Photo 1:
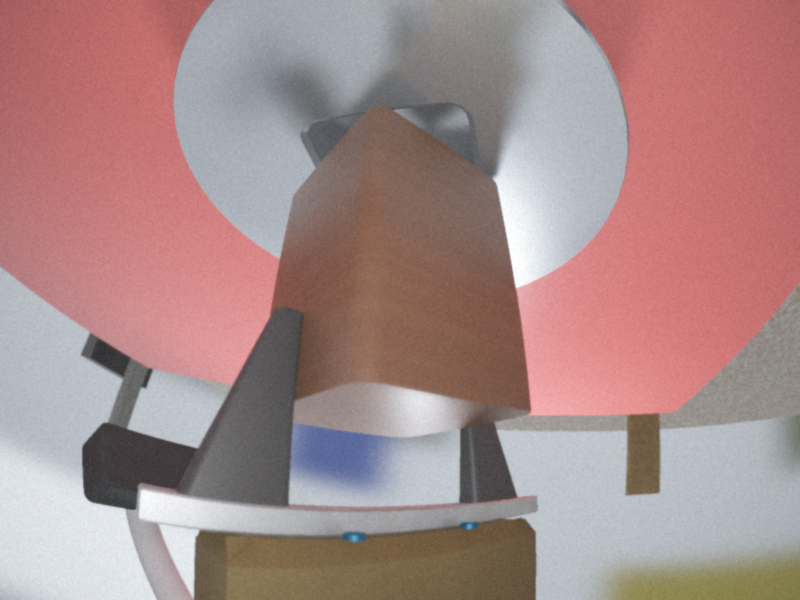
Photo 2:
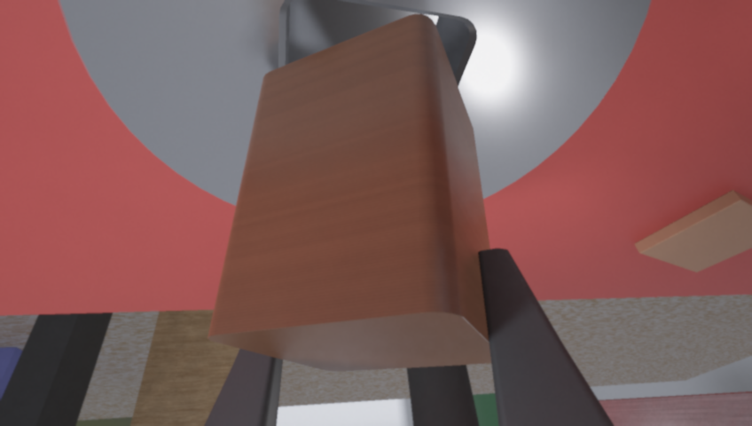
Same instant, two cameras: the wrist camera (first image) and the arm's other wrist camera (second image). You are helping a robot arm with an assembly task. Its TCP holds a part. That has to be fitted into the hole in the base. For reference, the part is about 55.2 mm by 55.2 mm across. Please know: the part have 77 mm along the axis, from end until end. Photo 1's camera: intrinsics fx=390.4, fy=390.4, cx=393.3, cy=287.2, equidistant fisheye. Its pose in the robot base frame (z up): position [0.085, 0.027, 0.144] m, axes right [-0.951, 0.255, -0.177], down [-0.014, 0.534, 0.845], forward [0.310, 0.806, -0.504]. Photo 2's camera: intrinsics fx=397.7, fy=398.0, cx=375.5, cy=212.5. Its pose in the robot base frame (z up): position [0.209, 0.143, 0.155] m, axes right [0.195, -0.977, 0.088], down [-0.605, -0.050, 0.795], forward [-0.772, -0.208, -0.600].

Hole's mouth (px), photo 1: [398, 178]
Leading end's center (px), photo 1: [392, 192]
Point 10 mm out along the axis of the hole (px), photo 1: [393, 197]
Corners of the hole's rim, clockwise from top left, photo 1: [300, 127], [465, 106], [482, 227], [353, 230]
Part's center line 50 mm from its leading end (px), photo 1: [390, 323]
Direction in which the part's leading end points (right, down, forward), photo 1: [0.01, -0.87, 0.49]
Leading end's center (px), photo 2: [375, 110]
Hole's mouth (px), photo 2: [369, 93]
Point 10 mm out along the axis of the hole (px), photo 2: [371, 112]
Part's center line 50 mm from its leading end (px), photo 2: [373, 247]
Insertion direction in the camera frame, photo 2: [-0.09, -0.80, 0.60]
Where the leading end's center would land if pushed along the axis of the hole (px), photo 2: [373, 93]
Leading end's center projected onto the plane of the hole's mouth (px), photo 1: [397, 175]

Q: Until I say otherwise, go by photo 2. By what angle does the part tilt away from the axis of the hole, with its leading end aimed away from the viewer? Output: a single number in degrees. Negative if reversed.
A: -7

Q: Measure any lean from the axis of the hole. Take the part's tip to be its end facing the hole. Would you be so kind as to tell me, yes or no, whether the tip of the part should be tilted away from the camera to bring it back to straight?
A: Yes

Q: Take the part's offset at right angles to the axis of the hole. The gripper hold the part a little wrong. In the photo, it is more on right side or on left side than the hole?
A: Right side

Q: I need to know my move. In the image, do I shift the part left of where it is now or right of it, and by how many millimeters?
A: Left of it, 1.5 mm

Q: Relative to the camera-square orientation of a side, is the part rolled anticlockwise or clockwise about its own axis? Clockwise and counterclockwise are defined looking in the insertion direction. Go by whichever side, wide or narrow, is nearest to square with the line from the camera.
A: Anticlockwise

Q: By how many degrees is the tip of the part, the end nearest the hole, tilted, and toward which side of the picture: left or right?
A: 6° to the right

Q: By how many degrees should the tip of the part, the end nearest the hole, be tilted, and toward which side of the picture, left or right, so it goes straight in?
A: 6° to the left

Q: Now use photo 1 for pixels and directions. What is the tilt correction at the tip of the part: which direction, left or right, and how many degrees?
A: Right, 10°

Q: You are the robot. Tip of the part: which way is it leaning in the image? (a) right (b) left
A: b
